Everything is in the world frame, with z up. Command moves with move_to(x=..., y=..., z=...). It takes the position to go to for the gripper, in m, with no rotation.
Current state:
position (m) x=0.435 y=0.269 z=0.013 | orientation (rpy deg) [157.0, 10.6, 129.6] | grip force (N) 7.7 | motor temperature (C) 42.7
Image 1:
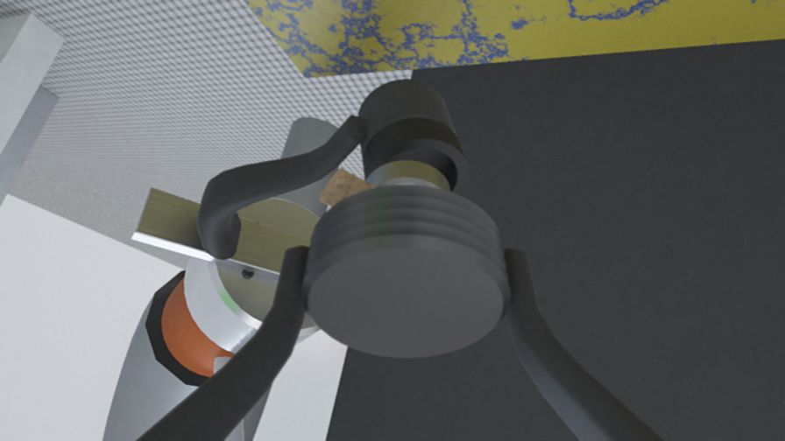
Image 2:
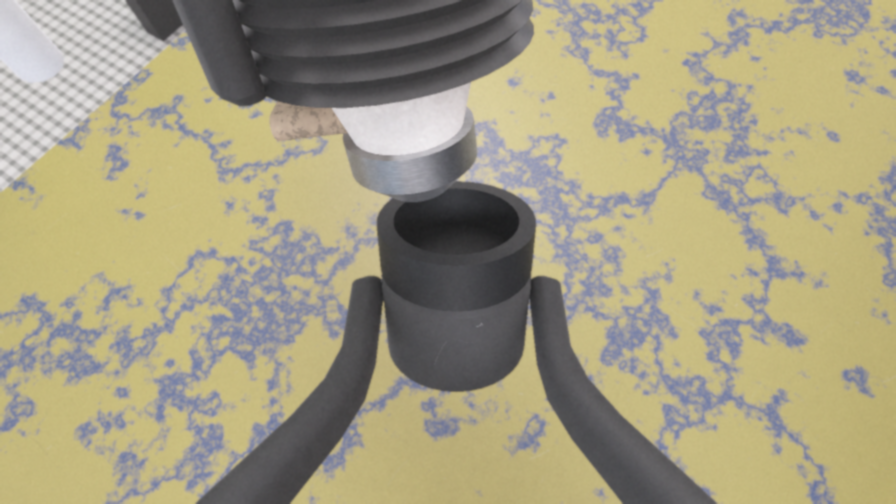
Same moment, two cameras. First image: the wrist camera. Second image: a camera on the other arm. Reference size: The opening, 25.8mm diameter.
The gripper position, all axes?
x=0.435 y=0.269 z=0.013

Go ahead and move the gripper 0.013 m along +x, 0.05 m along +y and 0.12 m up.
move_to(x=0.448, y=0.319, z=0.133)
